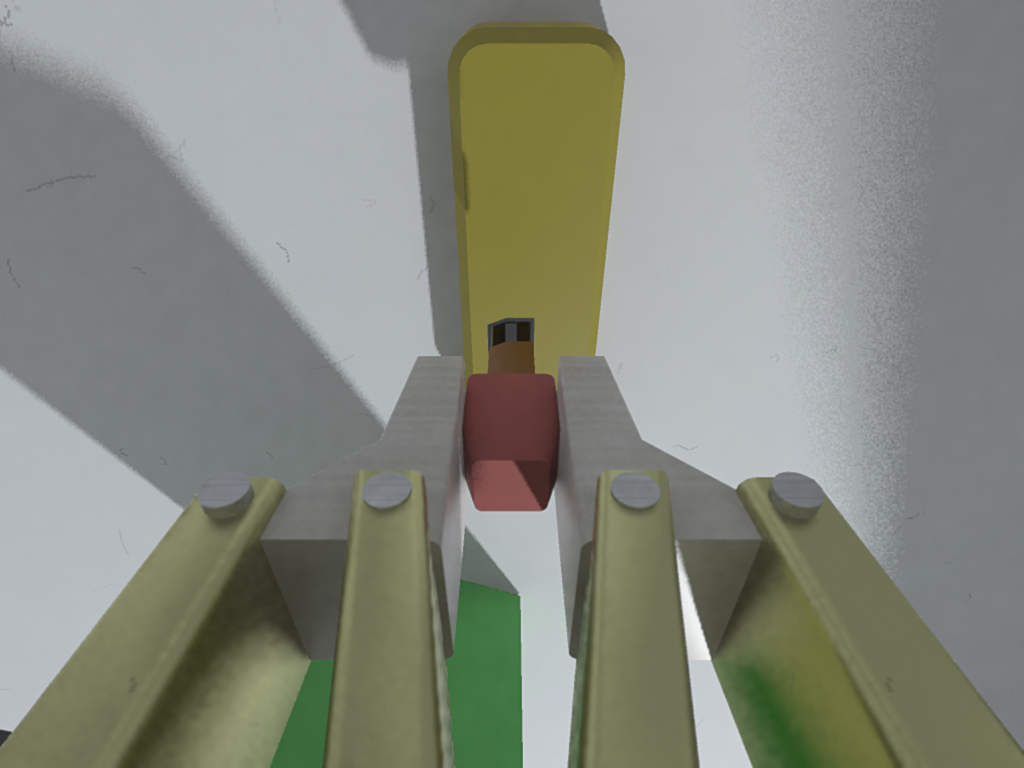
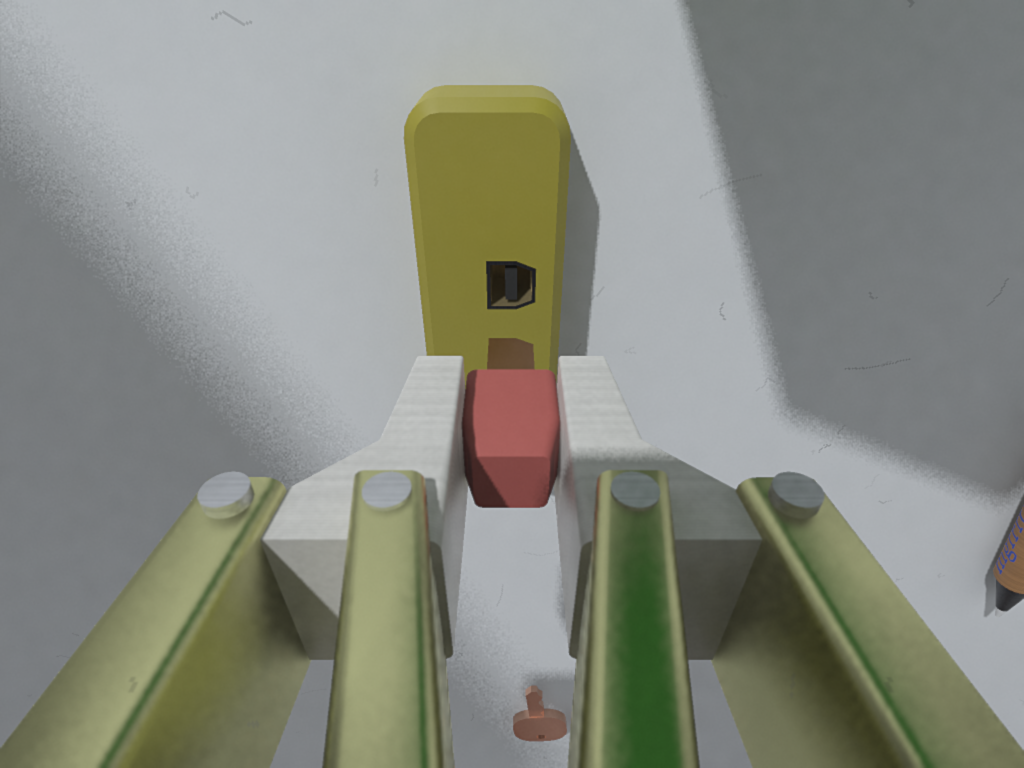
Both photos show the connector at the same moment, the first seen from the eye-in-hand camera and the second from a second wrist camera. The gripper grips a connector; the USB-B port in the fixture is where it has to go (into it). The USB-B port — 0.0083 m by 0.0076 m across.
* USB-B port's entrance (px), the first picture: (510, 339)
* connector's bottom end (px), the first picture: (511, 361)
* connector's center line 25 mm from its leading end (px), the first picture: (511, 465)
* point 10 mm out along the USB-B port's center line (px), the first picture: (510, 368)
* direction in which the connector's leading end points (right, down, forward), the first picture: [0.00, -0.60, 0.80]
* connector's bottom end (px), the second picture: (511, 357)
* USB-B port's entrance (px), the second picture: (511, 285)
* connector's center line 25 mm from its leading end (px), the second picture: (511, 461)
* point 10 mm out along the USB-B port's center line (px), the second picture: (511, 312)
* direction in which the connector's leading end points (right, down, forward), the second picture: [0.00, -0.60, 0.80]
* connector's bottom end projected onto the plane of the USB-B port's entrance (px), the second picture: (511, 312)
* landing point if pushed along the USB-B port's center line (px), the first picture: (511, 315)
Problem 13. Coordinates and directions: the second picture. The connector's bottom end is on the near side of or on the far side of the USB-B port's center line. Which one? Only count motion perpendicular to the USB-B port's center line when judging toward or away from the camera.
far side
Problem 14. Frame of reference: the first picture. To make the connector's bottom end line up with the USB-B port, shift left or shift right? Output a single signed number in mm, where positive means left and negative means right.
0.0
